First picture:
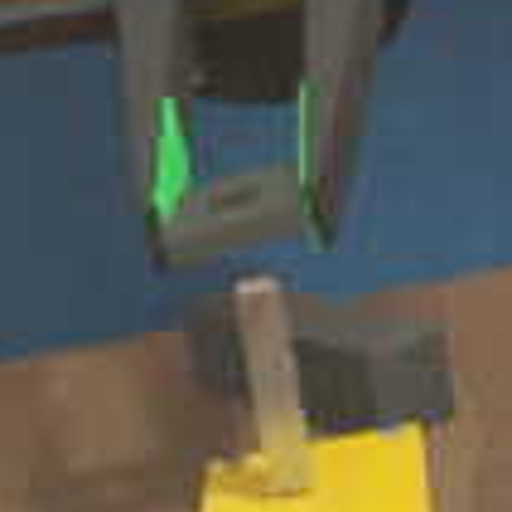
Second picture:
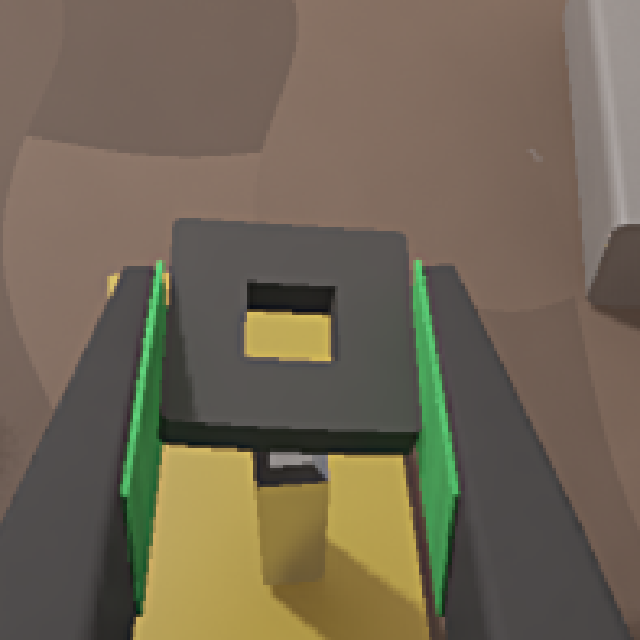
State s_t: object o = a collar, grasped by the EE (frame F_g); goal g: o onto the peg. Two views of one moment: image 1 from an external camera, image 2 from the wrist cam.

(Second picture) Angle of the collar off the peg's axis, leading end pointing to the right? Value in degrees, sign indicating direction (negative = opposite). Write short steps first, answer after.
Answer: Leading end at (286, 349)
10 mm back along its center line: (297, 297)
If it were straight, that would be at (285, 304)
The difference has a component of 12.3 px to the right
At about 9.95 px/mm, that's 12.3 / 9.95 = 1.2 mm
Its top leans asin(1.2 / 10) = 7° that way, so its leading end points to the left
Final answer: -7
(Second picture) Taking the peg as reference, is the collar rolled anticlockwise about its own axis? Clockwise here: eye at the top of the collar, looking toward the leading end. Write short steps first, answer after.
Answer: Across its leading end, its midline runs from (164, 341) to (405, 354)
Matched to the peg, that would run from (164, 350) to (404, 346)
So it's rolled about 5° clockwise
Final answer: no
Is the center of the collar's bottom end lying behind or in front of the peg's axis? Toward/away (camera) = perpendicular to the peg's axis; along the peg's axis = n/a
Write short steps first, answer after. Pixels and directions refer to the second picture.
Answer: The second picture: leading end at (286, 349), peg at (289, 445)
The first picture: leading end at (242, 227), peg at (255, 276)
Let g be the gap along the axis, d the offset away from the second picture's camera, and s the offset to the right in the second picture
s ≈ -0.2 mm
In the second picture it looks 10.5 mm out along the axis: 0.39 g + 0.92 d = 10.5
In the first picture it looks 9.7 mm out along the axis: 0.97 g - 0.26 d + 0.04 s = 9.7
Solving: g = 11.7 mm, d = 6.4 mm
Final answer: behind
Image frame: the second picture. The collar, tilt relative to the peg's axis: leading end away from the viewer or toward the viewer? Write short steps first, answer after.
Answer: Leading end at (286, 349)
10 mm back along its center line: (297, 297)
If it were straight, that would be at (285, 304)
The difference has a component of 8.3 px away from the viewer
At about 8.47 px/mm, that's 8.3 / 8.47 = 1.0 mm
Its top leans asin(1.0 / 10) = 6° that way, so its leading end points toward the viewer
Final answer: toward
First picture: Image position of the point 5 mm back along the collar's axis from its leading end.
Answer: (234, 203)
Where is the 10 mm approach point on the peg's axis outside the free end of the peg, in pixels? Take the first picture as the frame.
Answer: (246, 227)
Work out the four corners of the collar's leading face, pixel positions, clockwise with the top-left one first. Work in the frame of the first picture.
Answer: (184, 221), (312, 184), (303, 233), (169, 271)
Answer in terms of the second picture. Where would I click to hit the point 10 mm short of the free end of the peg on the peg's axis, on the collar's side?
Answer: (288, 410)
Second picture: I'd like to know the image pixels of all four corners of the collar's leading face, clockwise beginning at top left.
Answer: (171, 247), (397, 261), (414, 458), (157, 446)
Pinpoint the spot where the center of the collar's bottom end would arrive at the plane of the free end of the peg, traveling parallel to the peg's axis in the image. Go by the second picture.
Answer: (286, 395)
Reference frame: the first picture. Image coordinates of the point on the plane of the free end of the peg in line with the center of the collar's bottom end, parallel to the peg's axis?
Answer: (253, 286)
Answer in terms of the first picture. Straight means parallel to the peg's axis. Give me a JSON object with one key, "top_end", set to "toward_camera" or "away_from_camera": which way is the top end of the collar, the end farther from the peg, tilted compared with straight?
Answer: {"top_end": "toward_camera"}
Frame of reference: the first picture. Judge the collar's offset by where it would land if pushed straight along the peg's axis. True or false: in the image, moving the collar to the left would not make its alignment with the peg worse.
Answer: False
